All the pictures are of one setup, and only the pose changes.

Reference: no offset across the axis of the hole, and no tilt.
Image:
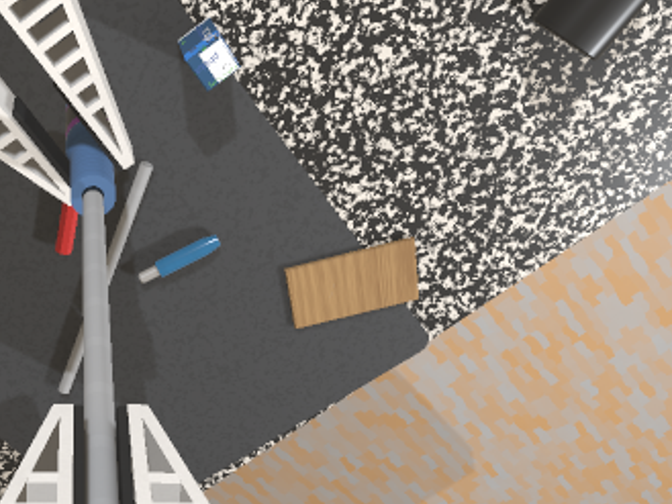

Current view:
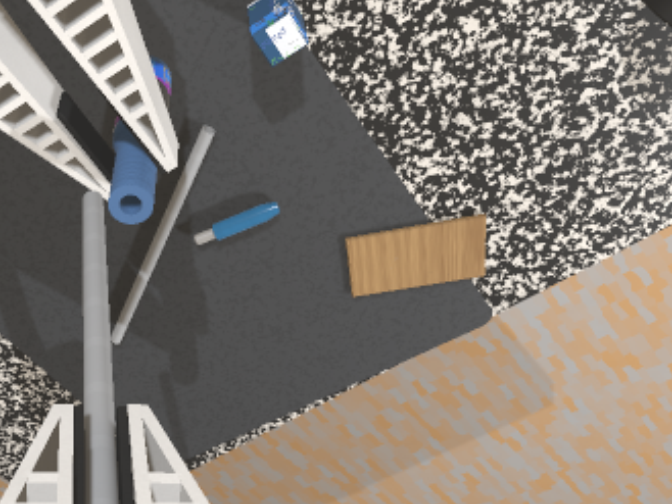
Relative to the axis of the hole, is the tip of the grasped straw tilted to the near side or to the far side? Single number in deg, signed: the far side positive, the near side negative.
+9

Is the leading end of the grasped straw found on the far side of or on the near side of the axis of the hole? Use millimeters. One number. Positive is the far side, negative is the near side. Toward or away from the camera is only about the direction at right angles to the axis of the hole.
-1.4

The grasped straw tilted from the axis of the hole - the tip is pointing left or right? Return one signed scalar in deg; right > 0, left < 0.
-6

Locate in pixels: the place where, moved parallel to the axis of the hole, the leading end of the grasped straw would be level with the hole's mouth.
x=93, y=195

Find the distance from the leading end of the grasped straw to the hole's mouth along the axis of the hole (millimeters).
2.8

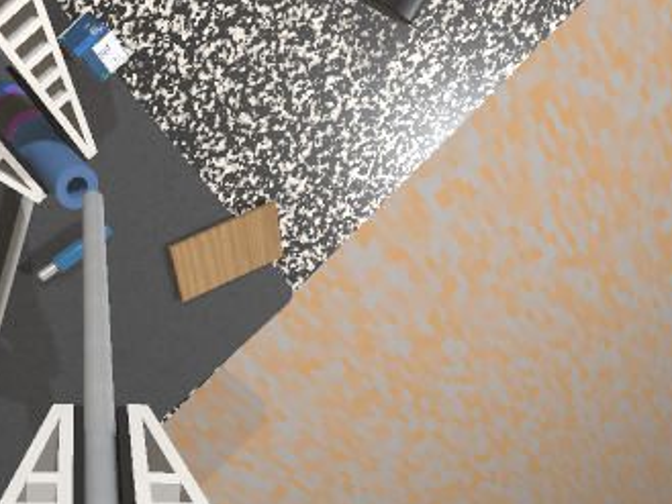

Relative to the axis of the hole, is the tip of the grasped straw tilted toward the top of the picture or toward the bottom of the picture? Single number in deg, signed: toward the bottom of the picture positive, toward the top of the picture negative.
-1

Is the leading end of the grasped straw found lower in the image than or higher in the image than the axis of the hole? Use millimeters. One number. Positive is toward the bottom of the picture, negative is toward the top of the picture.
+1.2

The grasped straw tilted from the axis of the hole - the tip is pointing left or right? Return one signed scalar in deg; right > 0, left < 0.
+19

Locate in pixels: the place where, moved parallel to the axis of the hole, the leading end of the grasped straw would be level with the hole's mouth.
x=84, y=190

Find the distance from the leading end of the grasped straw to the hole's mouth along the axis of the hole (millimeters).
8.0

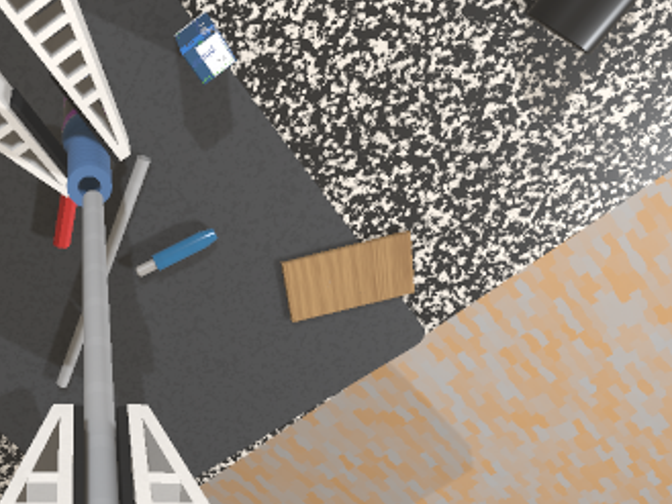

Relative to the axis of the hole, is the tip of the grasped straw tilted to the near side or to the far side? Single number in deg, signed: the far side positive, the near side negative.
0

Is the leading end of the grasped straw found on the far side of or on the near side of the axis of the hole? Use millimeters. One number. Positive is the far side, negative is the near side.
+1.4

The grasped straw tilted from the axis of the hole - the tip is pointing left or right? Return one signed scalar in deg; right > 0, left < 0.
0

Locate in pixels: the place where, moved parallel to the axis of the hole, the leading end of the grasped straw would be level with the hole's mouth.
x=92, y=191

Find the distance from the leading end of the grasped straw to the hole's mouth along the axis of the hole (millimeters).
6.9

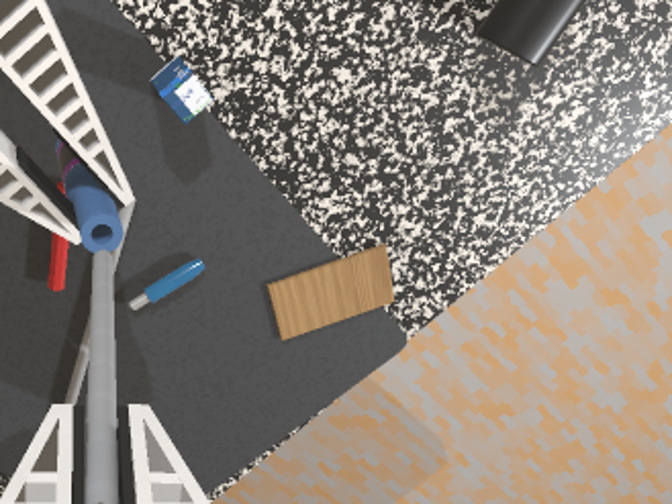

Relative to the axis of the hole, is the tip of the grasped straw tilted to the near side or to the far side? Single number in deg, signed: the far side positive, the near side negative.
+9

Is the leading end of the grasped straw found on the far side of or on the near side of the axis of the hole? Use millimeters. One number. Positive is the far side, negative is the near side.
+2.9

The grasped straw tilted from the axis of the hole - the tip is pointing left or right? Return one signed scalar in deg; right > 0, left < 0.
+5

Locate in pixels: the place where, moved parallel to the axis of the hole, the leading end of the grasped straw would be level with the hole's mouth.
x=98, y=243

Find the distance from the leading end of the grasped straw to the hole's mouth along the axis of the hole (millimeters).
12.1

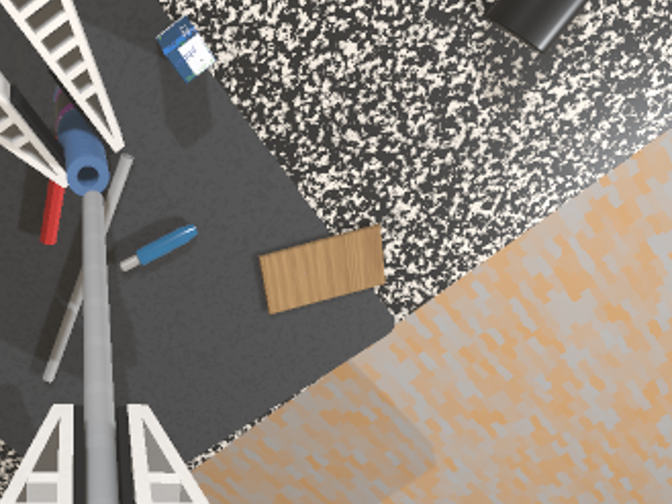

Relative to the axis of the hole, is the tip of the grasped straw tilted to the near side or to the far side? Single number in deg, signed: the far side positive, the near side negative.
0

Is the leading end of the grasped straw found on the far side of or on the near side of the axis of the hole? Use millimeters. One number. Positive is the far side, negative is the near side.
-1.1

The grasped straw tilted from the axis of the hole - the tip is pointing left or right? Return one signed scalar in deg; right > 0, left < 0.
+3

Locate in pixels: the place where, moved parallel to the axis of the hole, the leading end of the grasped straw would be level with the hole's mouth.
x=89, y=173

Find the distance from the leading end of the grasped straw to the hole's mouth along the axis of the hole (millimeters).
22.1
